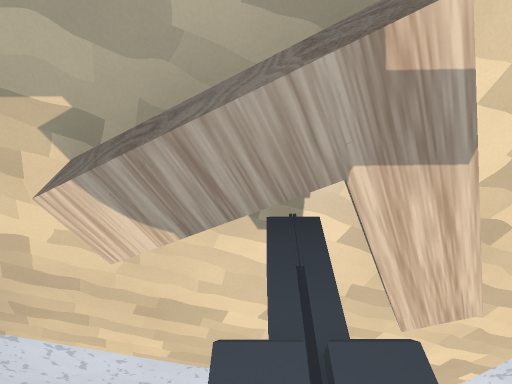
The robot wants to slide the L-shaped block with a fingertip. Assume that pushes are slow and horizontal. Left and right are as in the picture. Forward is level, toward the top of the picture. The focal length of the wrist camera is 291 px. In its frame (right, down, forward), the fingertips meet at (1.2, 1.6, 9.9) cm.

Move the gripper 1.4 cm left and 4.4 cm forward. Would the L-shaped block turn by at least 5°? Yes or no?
Yes
